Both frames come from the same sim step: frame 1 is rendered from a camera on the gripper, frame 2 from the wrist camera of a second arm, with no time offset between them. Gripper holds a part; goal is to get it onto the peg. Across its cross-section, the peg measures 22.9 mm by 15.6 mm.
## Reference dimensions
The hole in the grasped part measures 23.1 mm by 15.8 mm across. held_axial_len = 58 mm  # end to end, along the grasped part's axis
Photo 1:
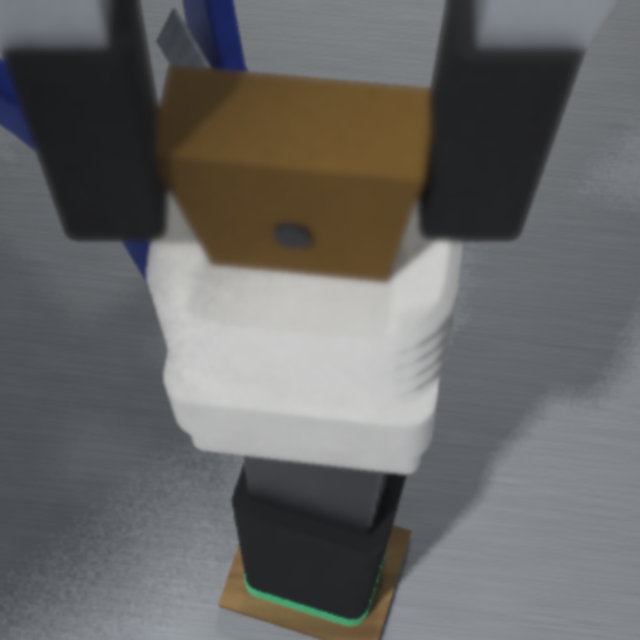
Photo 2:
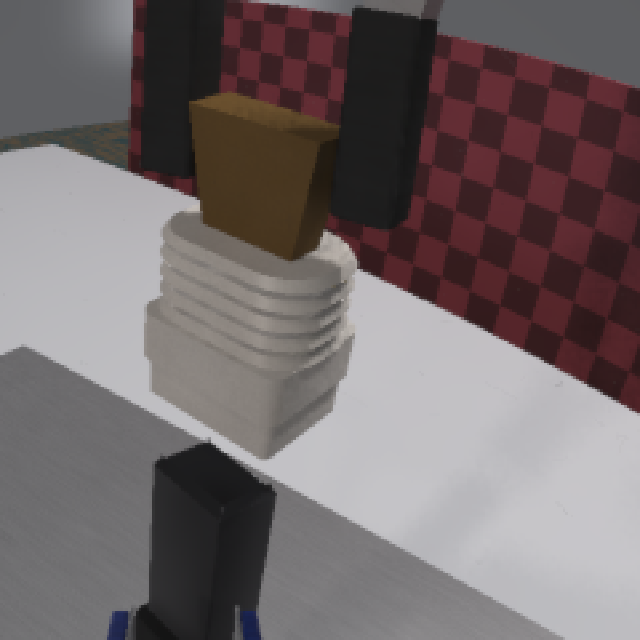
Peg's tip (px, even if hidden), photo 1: (326,390)
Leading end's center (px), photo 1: (315,384)
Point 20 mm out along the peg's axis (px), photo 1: (329,339)
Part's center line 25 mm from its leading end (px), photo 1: (307,293)
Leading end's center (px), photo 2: (241,399)
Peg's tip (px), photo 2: (215,470)
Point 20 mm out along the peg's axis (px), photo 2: (222,388)
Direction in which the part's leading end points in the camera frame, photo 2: [-0.04, 0.73, 0.68]
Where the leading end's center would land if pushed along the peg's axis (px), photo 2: (234,463)
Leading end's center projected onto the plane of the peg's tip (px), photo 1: (314,421)
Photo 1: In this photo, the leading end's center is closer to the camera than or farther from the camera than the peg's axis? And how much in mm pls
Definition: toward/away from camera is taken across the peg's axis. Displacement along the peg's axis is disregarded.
5.0 mm closer
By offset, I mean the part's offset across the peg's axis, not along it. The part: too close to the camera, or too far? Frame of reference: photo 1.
Too close
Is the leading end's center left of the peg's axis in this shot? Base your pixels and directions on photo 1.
Yes
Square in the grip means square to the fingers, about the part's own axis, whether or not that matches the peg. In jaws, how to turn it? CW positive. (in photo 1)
-8°
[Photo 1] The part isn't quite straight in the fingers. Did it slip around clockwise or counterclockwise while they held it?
It slipped around clockwise, 8 degrees.
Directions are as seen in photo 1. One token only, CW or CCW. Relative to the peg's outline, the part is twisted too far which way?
CCW
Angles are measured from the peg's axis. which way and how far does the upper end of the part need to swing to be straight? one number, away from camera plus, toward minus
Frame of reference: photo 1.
-5°
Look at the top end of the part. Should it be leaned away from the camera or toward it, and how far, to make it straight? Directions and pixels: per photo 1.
Toward the camera, 5 degrees
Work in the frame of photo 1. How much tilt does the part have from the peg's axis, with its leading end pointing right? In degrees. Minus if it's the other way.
+3
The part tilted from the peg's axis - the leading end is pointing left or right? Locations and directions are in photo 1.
Right
